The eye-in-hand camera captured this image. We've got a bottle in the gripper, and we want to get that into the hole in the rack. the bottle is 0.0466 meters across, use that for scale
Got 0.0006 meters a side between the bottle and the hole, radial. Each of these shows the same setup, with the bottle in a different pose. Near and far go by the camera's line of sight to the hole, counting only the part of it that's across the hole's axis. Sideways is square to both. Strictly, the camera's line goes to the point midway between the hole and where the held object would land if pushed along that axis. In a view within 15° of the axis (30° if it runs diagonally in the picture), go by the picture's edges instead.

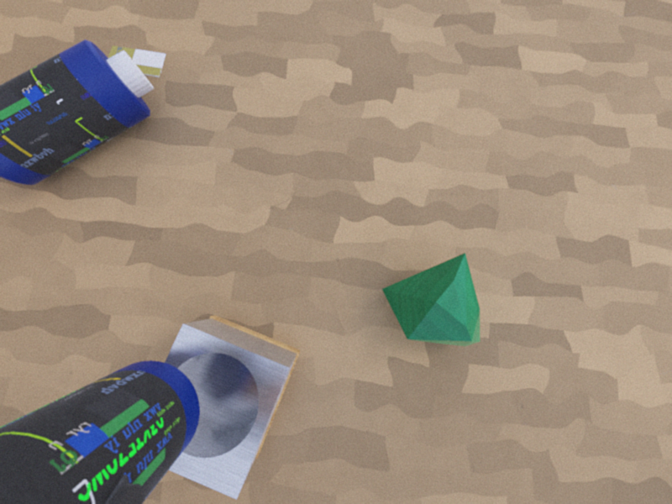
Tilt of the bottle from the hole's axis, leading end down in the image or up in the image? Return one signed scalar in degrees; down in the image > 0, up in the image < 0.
-5
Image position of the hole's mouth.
(209, 403)
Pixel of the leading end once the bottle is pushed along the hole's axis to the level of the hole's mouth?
(160, 404)

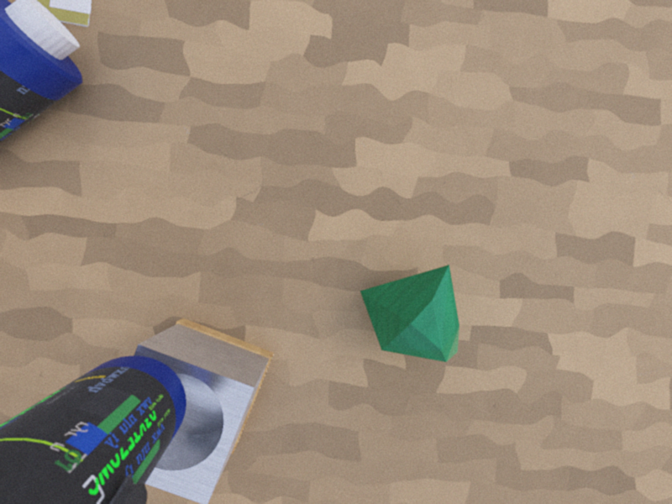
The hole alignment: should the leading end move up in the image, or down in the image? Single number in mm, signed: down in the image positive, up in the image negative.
19
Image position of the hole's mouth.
(173, 422)
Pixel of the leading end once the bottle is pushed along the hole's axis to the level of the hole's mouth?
(142, 397)

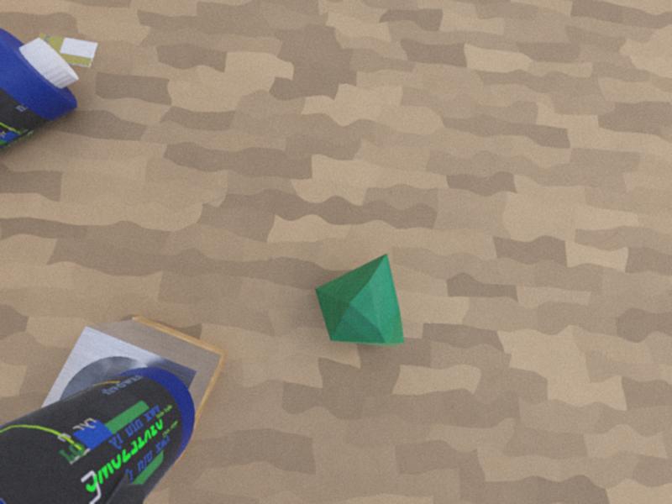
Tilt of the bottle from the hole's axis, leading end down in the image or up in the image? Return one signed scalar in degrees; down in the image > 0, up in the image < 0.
-2
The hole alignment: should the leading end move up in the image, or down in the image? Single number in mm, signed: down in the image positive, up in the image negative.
-12
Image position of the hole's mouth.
(110, 409)
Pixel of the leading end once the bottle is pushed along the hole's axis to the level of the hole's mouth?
(150, 414)

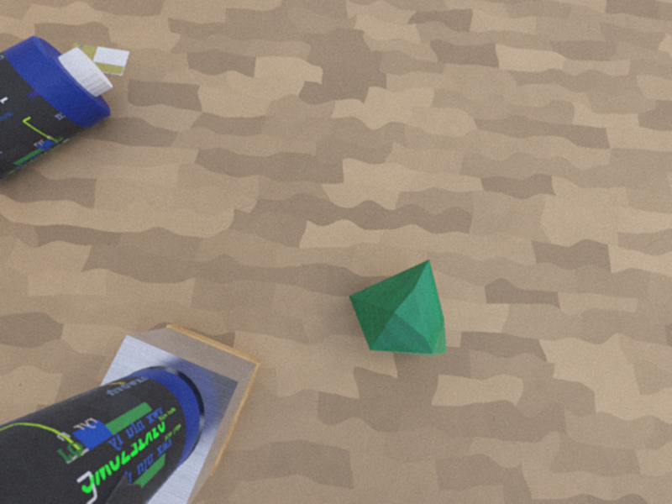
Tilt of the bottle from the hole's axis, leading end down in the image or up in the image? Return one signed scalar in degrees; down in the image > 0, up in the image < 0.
0
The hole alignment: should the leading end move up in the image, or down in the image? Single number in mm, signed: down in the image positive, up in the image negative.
0
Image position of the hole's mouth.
(152, 420)
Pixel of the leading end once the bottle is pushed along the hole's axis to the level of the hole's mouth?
(152, 420)

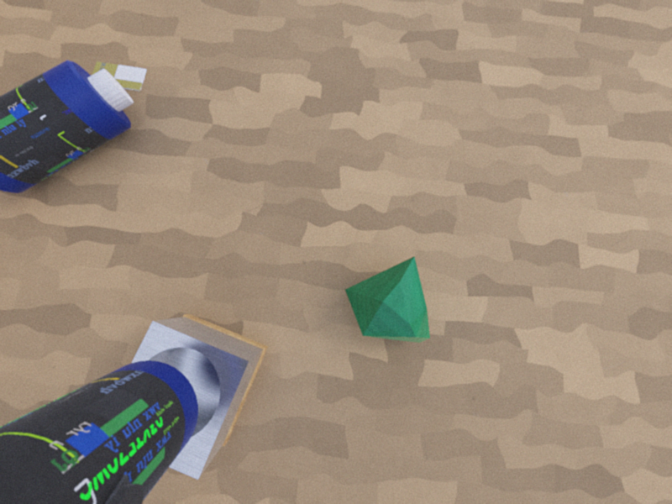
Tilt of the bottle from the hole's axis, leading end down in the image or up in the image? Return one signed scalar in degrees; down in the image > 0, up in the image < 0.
-6
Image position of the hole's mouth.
(175, 393)
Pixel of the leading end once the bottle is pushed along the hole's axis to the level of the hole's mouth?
(175, 393)

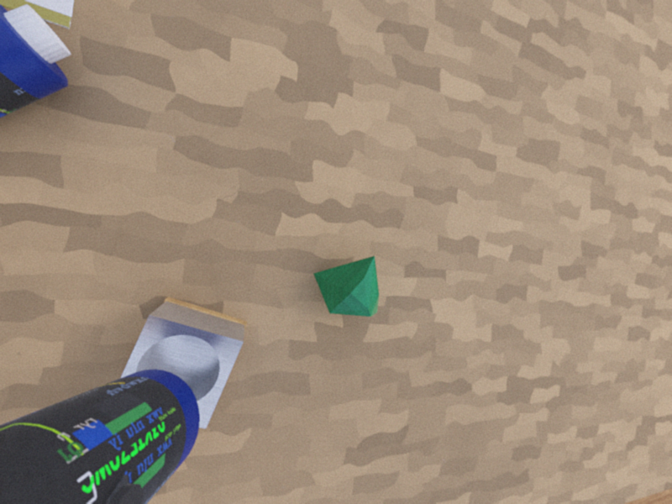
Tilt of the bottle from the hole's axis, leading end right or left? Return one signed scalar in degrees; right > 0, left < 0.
20
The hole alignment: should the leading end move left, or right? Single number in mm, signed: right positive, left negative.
1
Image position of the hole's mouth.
(179, 371)
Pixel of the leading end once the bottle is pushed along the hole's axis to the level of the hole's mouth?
(179, 366)

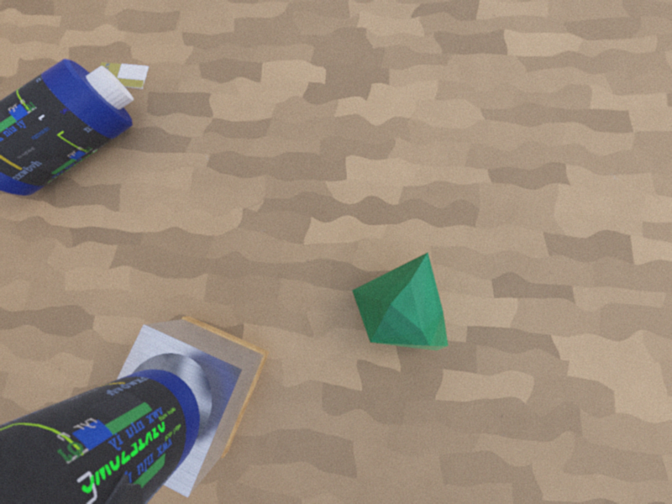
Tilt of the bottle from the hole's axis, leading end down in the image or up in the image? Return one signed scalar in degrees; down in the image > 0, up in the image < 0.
-2
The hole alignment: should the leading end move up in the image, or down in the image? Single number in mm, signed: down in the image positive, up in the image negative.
-4
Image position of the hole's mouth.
(165, 402)
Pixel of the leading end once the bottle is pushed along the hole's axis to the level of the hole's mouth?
(168, 410)

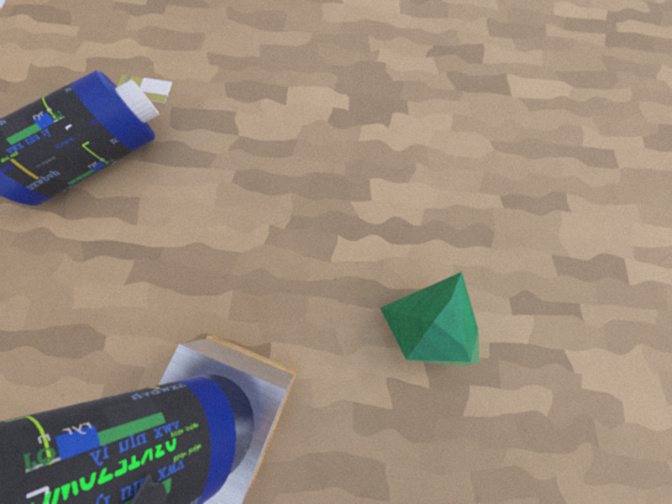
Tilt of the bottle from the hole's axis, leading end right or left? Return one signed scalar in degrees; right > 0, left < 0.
28
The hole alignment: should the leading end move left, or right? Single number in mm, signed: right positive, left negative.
-3
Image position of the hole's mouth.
(203, 428)
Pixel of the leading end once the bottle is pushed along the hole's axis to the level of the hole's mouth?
(210, 422)
